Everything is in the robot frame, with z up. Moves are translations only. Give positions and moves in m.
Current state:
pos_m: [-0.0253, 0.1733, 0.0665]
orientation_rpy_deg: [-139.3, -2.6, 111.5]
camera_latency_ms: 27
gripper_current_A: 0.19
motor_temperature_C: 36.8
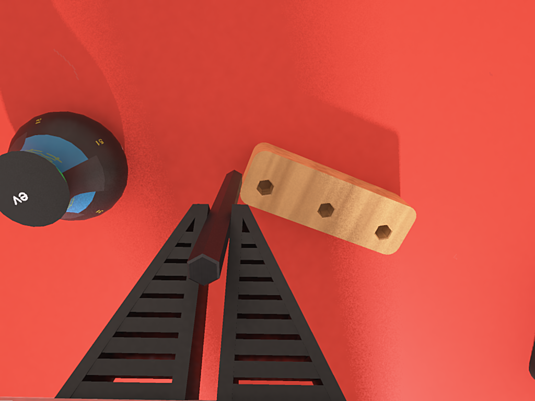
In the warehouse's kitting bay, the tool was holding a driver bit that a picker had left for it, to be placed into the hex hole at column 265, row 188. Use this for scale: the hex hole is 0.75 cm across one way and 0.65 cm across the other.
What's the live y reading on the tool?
0.1733
